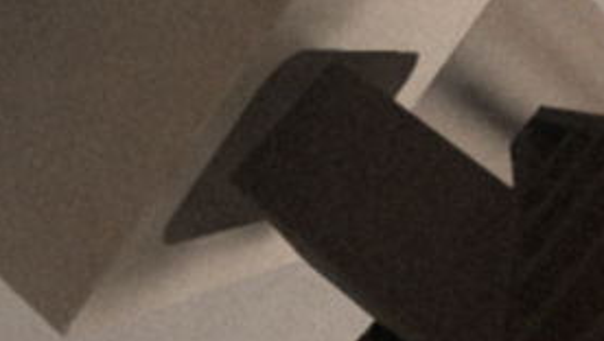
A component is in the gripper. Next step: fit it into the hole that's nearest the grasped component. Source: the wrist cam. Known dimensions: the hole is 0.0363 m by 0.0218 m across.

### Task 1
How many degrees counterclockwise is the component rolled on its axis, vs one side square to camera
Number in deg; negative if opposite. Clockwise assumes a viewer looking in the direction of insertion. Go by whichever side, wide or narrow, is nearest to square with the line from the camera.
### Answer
-6
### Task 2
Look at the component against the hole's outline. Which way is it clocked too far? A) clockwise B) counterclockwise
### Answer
A
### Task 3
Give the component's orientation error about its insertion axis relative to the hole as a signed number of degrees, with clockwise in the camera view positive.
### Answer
24°
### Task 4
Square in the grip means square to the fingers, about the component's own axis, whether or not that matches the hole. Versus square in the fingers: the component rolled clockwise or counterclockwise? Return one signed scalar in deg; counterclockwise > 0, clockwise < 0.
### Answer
-24
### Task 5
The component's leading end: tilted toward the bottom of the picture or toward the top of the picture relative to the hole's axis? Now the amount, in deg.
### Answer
1° down
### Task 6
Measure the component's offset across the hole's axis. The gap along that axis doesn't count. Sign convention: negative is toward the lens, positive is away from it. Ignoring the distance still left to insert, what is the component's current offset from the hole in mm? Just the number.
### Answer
3.0
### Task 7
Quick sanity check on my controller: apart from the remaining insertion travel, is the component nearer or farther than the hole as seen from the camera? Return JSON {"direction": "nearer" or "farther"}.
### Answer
{"direction": "farther"}
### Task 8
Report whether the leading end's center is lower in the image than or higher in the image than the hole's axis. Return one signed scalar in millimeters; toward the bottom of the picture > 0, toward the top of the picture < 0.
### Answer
1.2
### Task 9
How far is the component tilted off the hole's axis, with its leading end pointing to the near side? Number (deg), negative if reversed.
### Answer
-7
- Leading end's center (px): (321, 169)
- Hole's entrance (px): (304, 139)
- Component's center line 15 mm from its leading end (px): (435, 259)
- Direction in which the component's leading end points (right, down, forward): [-0.76, -0.55, 0.34]
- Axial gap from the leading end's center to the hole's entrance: 2.4 mm
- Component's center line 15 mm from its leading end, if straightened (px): (436, 265)
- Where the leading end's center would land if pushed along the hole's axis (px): (303, 154)
